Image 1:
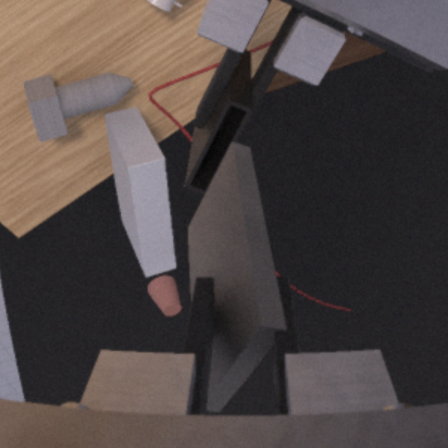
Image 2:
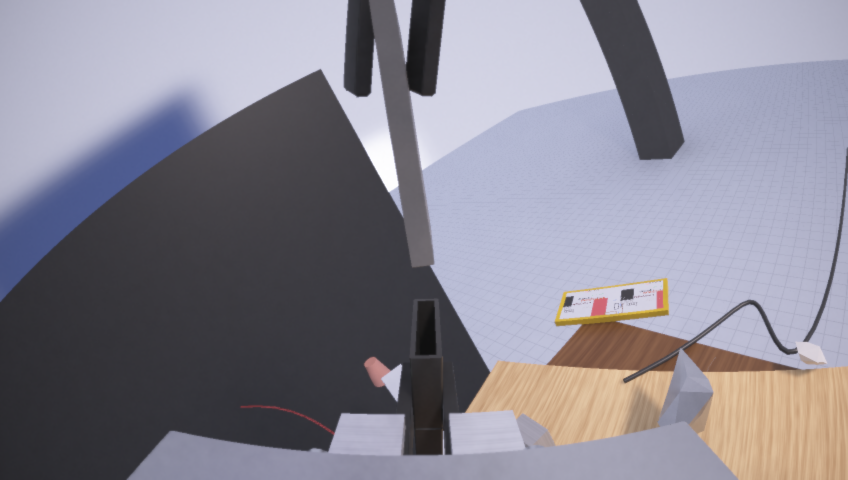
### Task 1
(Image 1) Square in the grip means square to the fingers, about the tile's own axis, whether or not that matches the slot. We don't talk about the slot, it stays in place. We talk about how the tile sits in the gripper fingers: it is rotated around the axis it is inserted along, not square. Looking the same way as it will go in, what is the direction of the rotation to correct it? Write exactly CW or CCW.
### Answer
CCW

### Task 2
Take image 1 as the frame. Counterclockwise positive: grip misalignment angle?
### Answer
-25°

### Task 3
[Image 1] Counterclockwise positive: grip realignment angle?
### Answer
+25°

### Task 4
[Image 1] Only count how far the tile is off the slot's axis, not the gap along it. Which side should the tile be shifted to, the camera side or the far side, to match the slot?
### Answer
The far side, 2.2 mm.

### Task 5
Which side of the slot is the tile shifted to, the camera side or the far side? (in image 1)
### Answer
The camera side, 2.2 mm.

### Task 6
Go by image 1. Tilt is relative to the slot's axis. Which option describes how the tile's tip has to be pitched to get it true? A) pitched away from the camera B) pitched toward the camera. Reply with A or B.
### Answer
A

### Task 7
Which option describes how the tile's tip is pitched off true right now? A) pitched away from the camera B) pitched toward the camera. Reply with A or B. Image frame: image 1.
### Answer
B

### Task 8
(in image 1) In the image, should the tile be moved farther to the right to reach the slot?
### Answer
No

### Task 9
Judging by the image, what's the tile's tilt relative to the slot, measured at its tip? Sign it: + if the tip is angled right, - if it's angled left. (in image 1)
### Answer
-7°
